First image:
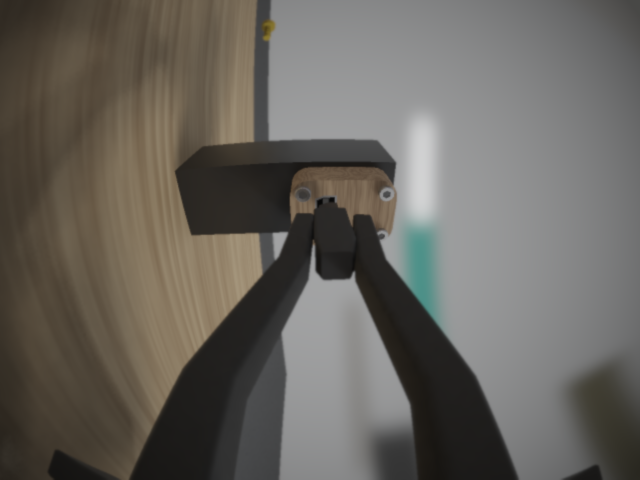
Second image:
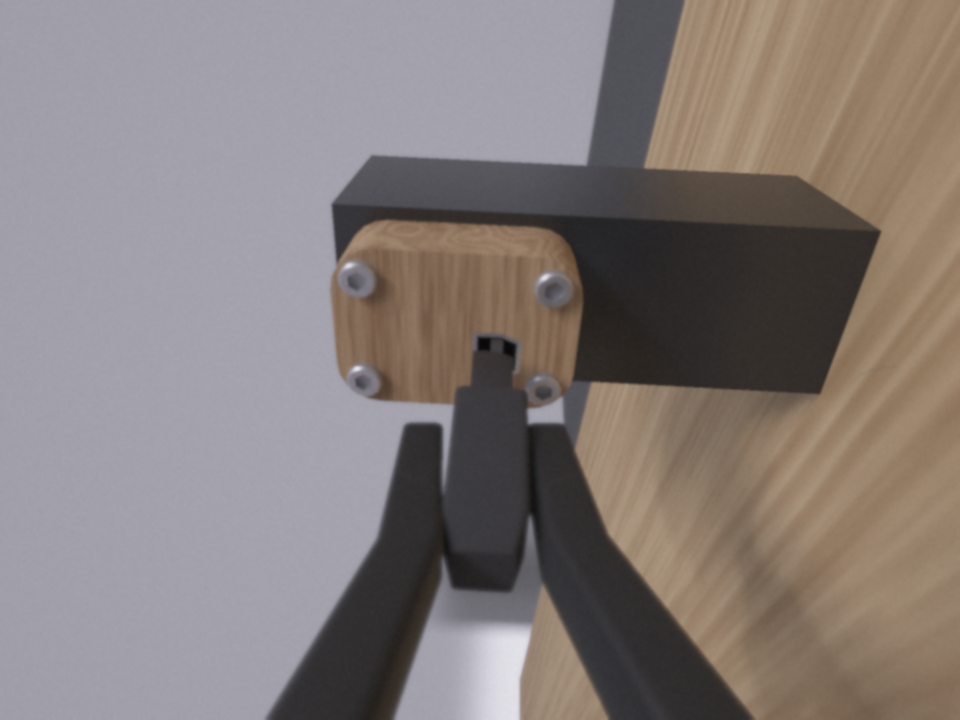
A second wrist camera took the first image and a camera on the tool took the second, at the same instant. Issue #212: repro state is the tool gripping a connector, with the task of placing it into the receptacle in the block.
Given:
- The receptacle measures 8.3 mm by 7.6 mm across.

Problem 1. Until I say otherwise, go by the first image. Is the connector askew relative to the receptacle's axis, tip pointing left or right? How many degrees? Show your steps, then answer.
Tip at (327, 211)
30 mm back along its center line: (333, 245)
If it were straight, that would be at (333, 257)
The difference has a component of 1.5 px right
At about 3.18 px/mm, that's 1.5 / 3.18 = 0.5 mm
Its rear end leans asin(0.5 / 30) = 1° that way, so its tip points left
So: Left, 1°
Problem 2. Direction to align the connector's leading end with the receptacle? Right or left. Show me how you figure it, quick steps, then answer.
Tip at (327, 211), receptacle at (325, 206)
Gap along the axis ≈ 4.6 mm
Pushed straight in, it lands at (327, 206)
Its miss has a component of 1.4 px right
Scale that way ≈ 2.37 px/mm
Offset = 1.4 / 2.37 = 0.6 mm
So: Left
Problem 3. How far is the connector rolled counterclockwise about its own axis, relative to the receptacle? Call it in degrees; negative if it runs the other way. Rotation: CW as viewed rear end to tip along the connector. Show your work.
Across its tip, its midline runs from (318, 211) to (336, 211)
Matched to the receptacle, that would run from (318, 211) to (336, 211)
So it's rolled about 0°
So: 0
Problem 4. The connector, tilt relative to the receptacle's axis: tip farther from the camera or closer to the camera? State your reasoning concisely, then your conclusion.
If it were straight, the connector would be seen about 29° from end-on
It's seen about 21° from end-on
Its rear end leans 29 - 21 = 8° closer to the camera, so its tip points farther from the camera
So: Farther
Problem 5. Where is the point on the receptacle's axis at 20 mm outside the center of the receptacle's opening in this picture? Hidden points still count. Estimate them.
(328, 232)
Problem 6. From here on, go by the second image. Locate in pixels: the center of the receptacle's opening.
(496, 356)
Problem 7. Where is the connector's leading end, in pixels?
(492, 367)
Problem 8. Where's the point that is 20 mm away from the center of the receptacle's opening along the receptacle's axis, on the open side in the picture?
(494, 418)
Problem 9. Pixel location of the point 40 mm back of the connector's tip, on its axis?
(483, 558)
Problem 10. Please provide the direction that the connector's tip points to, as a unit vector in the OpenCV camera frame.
[0.05, -0.63, 0.78]
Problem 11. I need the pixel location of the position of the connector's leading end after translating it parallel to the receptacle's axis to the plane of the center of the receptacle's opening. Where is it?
(493, 355)
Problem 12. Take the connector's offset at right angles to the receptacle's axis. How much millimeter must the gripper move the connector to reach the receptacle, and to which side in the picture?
0.6 mm to the right
